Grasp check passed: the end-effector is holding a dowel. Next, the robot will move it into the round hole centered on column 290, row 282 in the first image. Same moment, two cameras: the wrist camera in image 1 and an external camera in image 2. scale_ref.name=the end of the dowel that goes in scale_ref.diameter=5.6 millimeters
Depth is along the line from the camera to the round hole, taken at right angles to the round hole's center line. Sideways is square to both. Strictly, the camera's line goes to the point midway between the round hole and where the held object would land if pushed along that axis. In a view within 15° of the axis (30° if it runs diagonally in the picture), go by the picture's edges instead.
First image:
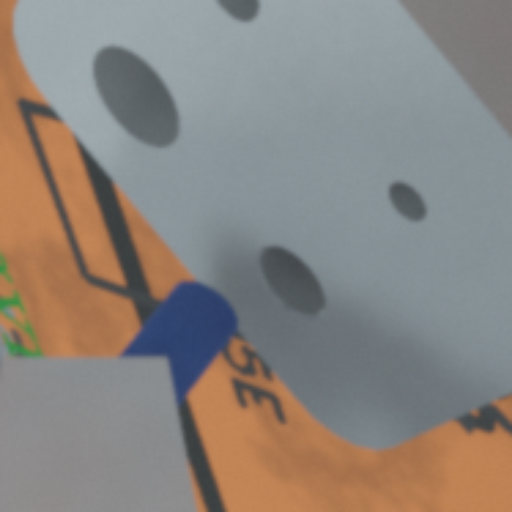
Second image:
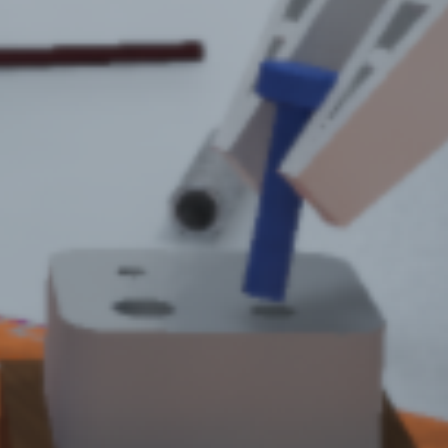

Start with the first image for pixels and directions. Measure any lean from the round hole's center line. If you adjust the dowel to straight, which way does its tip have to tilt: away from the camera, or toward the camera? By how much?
Toward the camera, 4 degrees

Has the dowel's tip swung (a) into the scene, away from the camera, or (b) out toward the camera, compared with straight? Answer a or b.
a

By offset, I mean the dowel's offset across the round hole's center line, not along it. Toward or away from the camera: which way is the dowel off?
Away from the camera

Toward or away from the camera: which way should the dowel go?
Toward the camera

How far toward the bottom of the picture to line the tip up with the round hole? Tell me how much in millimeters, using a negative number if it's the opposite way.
2.6

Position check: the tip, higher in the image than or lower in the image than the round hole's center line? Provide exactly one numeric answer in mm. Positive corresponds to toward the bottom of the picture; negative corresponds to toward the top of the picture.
-2.6

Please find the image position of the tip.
(205, 309)

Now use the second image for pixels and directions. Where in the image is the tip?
(263, 295)

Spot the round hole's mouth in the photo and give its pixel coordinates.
(273, 309)

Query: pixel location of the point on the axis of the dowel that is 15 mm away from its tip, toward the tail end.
(284, 180)

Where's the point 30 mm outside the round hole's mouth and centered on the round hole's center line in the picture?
(284, 83)

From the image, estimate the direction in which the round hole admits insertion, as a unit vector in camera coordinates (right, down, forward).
[-0.04, 0.99, 0.12]

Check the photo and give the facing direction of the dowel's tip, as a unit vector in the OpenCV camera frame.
[-0.19, 0.98, 0.03]

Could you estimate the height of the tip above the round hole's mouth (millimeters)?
3.5

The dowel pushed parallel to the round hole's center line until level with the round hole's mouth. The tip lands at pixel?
(261, 322)

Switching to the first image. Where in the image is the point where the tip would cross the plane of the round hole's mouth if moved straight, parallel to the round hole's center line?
(237, 281)
